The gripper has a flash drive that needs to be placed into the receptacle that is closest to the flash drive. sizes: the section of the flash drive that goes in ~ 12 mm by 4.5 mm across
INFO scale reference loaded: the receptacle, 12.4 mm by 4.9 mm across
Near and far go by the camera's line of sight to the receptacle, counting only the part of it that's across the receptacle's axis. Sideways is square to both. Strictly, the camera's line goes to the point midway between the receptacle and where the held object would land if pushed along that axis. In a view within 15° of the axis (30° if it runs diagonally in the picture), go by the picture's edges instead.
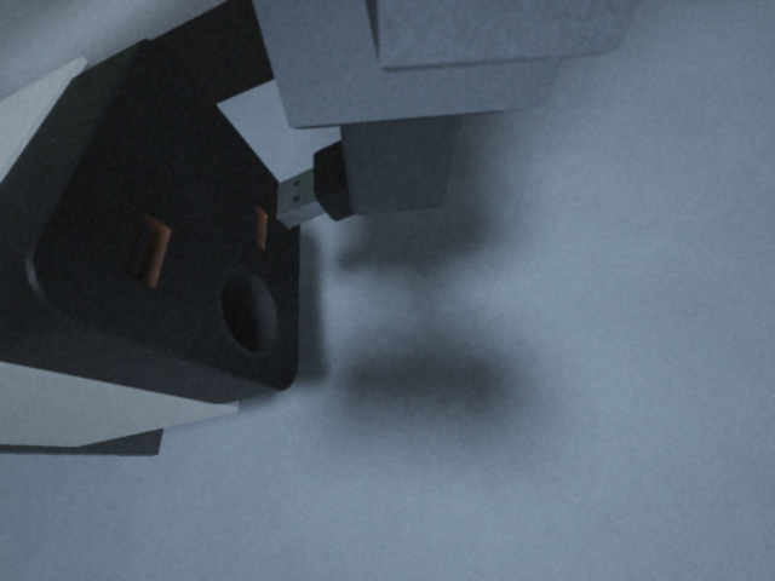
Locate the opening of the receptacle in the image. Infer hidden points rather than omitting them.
[260, 227]

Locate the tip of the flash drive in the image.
[282, 205]

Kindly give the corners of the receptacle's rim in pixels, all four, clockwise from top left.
[256, 204], [267, 215], [264, 250], [252, 239]

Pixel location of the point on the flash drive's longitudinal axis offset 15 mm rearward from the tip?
[335, 182]

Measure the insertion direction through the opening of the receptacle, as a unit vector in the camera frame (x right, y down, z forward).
[-0.94, 0.26, 0.21]

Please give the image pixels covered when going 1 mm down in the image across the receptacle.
3.9

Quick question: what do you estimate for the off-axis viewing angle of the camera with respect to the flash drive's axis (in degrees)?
63°

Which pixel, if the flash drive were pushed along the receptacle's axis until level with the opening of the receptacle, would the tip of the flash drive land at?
[248, 218]

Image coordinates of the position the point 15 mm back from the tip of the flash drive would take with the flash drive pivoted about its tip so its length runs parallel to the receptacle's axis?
[337, 186]

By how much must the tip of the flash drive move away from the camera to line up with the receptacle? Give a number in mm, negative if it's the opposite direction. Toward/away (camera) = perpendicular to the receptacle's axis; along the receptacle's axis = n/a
3.7

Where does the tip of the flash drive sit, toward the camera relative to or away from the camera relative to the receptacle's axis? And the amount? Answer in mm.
Toward, 3.7 mm

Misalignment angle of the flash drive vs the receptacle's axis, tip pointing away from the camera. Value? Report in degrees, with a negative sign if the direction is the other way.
2

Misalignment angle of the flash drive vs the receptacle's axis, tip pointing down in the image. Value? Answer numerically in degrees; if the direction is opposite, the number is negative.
3
